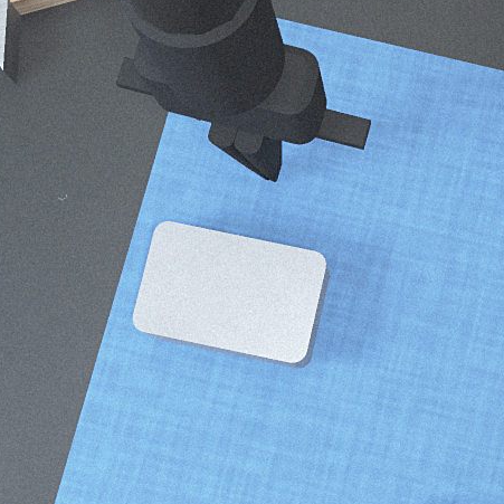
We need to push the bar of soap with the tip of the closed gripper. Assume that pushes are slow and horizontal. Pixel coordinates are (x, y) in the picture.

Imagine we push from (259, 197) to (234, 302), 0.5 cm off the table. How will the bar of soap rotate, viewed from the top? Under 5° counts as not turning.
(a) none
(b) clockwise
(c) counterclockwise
a
